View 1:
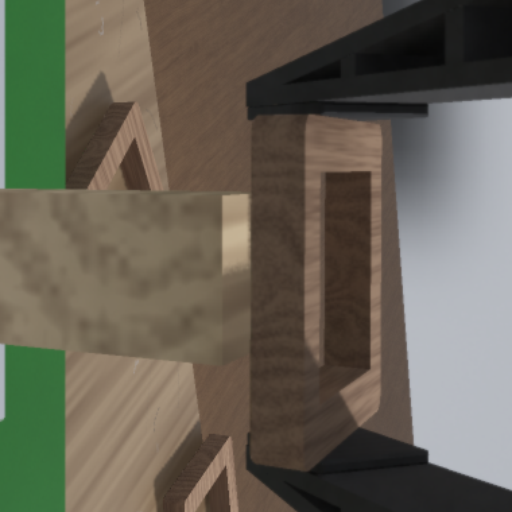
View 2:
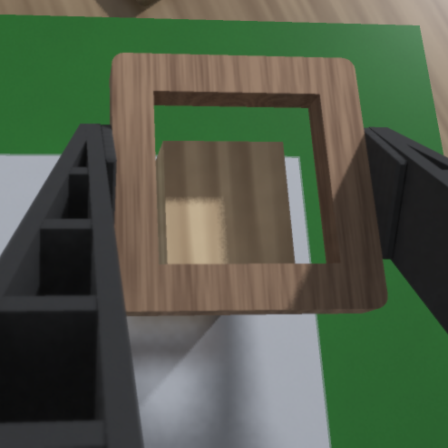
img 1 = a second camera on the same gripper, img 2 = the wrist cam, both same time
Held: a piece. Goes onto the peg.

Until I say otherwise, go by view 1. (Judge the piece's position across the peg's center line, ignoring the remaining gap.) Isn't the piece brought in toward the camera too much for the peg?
No
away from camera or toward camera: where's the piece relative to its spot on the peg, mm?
away from camera, 1 mm
